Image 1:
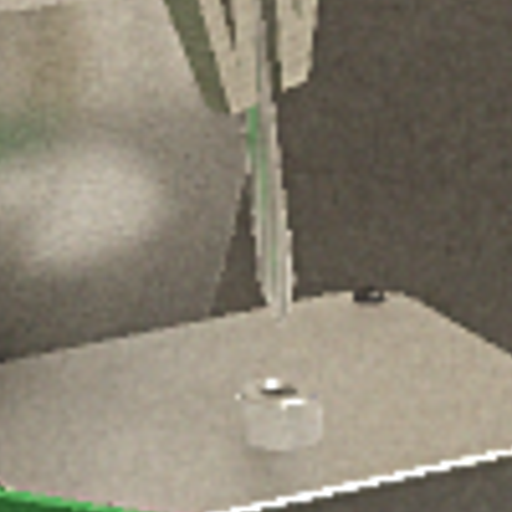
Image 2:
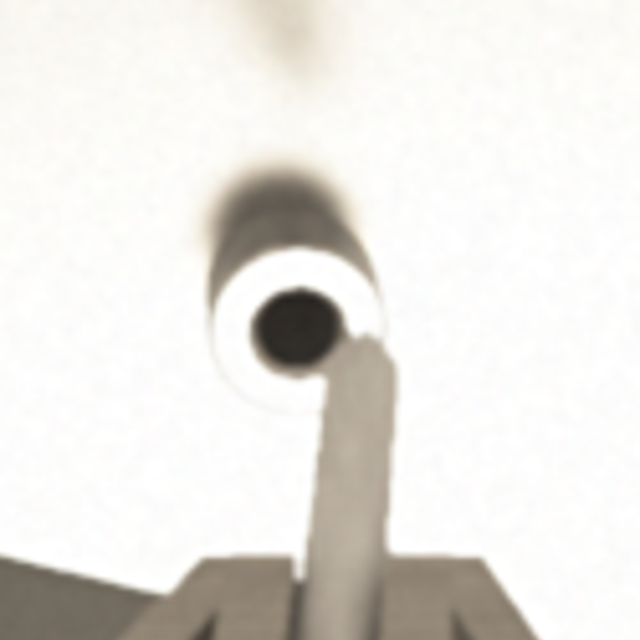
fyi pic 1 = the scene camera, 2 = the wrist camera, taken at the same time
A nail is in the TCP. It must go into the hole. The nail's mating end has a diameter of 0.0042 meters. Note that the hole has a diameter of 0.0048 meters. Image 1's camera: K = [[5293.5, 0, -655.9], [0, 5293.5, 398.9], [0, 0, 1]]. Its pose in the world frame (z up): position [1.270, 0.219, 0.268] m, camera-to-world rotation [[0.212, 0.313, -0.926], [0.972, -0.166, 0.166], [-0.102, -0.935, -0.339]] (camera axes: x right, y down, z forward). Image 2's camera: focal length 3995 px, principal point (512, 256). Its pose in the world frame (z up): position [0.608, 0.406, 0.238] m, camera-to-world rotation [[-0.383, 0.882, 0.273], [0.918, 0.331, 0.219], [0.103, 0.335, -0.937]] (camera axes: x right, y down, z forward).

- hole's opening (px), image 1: (279, 389)
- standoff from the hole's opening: 6.8 mm
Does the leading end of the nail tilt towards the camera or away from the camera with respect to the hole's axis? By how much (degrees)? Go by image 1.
4° away
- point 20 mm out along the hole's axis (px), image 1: (272, 238)
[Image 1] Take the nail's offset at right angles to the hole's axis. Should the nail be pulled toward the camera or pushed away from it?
pulled
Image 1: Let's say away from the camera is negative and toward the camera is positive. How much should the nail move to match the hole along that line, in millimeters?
+4.1 mm
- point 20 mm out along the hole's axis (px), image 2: (319, 472)
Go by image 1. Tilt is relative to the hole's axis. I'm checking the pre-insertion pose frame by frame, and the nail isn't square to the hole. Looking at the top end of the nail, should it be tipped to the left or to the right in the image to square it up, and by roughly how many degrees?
To the right, about 4°
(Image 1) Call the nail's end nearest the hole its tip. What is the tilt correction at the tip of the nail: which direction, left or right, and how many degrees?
Left, 4°
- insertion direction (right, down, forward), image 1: [0.10, 0.94, 0.34]
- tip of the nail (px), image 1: (282, 326)
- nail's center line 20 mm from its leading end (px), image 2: (352, 480)
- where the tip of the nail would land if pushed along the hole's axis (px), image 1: (285, 377)
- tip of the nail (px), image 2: (366, 332)
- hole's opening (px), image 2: (298, 333)
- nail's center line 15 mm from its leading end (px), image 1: (269, 218)
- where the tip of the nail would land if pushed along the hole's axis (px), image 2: (358, 289)
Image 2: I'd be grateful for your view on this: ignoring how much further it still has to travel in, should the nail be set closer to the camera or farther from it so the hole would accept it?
farther
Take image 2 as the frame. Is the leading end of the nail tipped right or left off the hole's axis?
right
